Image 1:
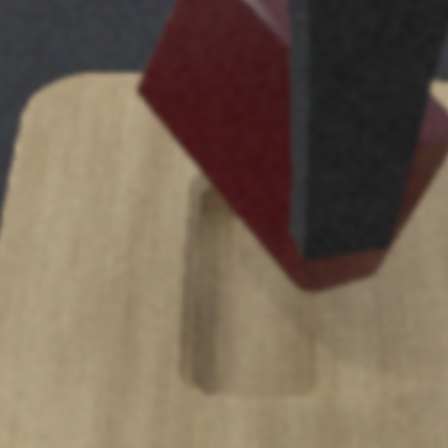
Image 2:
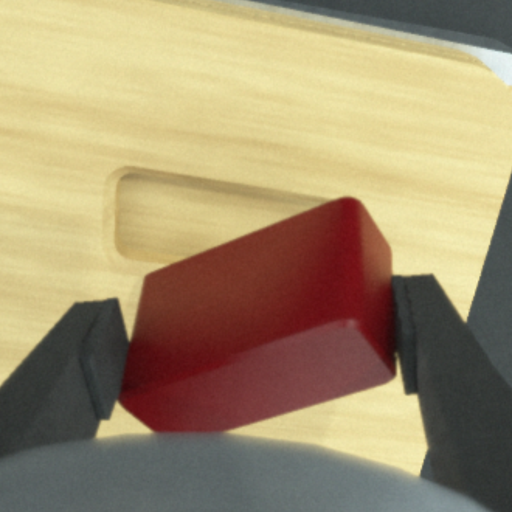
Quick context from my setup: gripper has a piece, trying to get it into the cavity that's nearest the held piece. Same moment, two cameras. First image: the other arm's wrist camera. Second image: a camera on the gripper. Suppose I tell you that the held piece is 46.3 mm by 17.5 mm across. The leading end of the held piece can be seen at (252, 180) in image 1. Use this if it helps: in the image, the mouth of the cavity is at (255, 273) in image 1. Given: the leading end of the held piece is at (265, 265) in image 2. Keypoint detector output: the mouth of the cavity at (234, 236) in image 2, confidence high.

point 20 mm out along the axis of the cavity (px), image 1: (260, 172)
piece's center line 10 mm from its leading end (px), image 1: (278, 132)
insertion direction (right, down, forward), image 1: [-0.06, 0.82, 0.58]
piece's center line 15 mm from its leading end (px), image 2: (259, 325)
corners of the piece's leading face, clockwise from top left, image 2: (143, 276), (353, 193), (391, 253), (192, 325)
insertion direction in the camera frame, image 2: [-0.08, -0.54, 0.84]
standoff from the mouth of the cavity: 13.2 mm
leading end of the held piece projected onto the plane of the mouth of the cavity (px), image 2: (266, 237)
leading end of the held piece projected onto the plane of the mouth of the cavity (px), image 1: (250, 245)
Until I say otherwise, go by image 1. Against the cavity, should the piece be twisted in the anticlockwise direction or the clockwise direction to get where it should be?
clockwise
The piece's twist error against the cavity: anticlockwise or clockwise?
The twist error is anticlockwise.
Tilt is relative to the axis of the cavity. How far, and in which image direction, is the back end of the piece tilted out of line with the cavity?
21° to the right
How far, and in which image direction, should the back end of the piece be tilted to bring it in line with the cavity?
21° to the left
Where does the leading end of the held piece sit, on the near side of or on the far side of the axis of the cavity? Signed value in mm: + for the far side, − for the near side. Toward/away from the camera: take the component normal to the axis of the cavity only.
6.4
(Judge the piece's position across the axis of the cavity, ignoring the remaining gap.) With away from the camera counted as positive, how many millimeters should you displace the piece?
-6.4 mm
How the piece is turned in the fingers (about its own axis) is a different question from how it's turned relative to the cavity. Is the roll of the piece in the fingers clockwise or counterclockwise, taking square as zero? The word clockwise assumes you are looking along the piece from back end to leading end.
counterclockwise
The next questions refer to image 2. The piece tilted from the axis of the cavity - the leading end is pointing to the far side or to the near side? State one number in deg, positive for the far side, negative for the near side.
-20
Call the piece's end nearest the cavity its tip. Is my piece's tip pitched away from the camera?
No.
